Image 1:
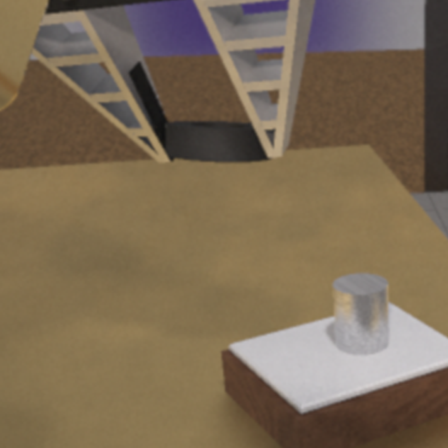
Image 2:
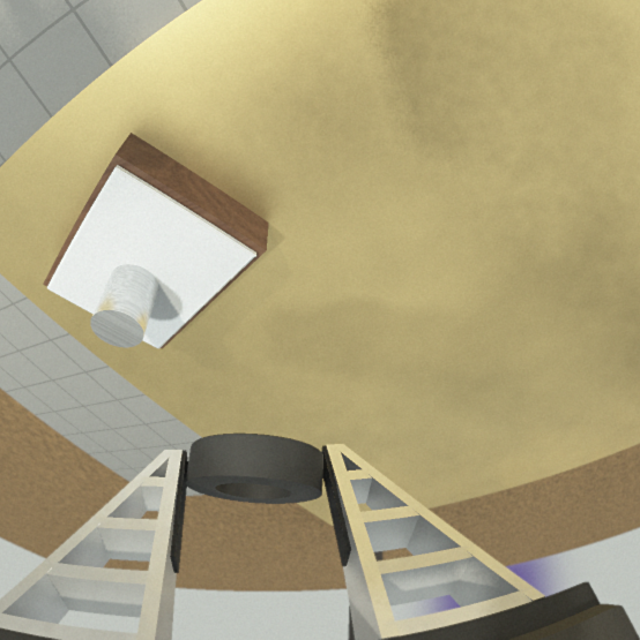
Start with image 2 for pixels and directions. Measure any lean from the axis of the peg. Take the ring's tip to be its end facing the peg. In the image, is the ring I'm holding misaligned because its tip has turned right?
No

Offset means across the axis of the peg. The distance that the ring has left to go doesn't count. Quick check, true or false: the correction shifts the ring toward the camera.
False

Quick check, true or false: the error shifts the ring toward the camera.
True

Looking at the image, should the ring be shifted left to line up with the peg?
Yes

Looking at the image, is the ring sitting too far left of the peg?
No

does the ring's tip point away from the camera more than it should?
no
